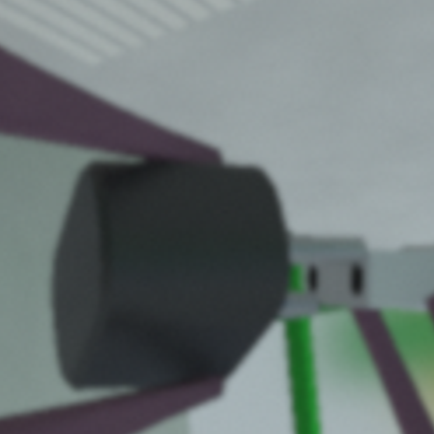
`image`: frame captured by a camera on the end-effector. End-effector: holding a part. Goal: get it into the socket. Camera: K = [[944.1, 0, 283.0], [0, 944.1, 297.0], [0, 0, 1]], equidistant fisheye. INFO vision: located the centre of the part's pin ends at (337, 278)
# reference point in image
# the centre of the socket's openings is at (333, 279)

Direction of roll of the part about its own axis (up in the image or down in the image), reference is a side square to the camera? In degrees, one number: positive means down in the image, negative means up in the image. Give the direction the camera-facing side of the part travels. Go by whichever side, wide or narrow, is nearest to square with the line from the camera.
-28
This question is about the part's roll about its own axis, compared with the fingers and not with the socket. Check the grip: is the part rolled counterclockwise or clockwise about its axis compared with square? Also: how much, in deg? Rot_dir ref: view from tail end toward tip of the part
Counterclockwise, 28 degrees
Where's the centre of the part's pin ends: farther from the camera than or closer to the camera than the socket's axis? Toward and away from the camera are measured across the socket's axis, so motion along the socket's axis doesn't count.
Closer
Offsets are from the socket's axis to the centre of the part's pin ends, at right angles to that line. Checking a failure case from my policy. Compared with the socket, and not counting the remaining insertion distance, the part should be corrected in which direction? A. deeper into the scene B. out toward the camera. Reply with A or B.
A
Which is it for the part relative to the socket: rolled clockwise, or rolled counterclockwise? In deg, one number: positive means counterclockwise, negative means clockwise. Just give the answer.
28
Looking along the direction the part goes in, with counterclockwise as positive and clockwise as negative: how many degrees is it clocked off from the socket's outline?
28°
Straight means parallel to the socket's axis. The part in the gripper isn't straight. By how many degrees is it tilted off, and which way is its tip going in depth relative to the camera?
4°, tip away from the camera
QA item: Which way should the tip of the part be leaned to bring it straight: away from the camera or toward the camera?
The tip should be leaned 4° toward the camera.
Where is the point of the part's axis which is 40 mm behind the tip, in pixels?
(98, 281)
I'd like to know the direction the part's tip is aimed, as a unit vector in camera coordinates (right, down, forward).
[0.91, -0.02, 0.40]
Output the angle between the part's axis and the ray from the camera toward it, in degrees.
63 degrees
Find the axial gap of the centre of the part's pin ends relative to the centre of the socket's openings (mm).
0.8 mm
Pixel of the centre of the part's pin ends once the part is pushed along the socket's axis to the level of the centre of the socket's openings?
(342, 278)
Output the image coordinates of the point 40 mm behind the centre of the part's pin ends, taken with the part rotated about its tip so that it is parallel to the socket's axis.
(94, 281)
